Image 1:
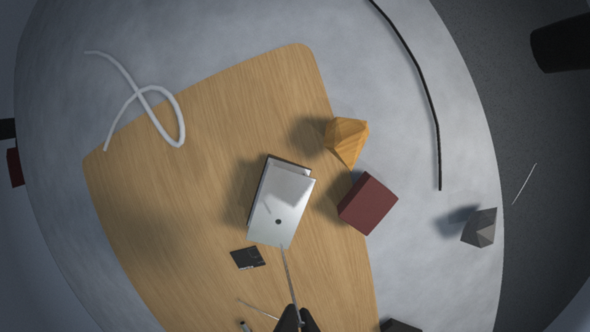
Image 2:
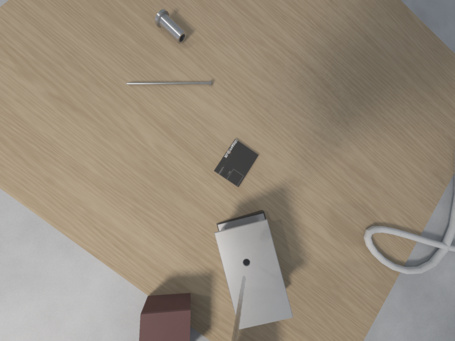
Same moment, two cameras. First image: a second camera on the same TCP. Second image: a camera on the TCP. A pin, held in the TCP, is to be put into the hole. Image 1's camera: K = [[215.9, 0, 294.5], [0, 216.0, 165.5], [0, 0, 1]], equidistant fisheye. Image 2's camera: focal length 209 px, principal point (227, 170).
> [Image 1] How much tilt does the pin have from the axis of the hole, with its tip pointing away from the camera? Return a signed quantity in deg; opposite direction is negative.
-3
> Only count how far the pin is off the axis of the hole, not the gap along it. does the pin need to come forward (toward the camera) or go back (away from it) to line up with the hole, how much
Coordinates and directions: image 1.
forward, 3.2 mm
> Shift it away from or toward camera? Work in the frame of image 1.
Toward
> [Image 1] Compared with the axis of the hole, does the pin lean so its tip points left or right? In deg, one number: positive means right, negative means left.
-4
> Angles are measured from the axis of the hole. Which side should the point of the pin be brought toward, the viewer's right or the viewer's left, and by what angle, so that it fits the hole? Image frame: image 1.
The viewer's right, 4°
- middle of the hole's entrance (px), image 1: (278, 221)
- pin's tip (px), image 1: (280, 242)
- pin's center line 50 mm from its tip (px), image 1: (294, 300)
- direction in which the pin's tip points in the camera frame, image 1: [-0.19, -0.31, 0.93]
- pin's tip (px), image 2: (244, 275)
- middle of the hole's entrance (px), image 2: (246, 262)
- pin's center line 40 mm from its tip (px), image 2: (236, 326)
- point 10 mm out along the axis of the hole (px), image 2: (247, 269)
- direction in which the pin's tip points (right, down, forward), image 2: [0.15, 0.03, 0.99]
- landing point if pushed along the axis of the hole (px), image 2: (243, 258)
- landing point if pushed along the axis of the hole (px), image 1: (278, 225)
